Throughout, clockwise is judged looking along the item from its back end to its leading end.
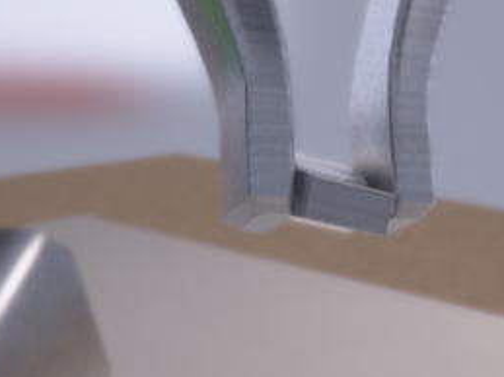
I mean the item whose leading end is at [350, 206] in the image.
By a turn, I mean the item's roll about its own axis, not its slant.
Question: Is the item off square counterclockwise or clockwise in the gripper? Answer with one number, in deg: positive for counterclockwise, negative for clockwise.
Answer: 10

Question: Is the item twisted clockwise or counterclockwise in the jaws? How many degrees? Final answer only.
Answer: counterclockwise, 10°
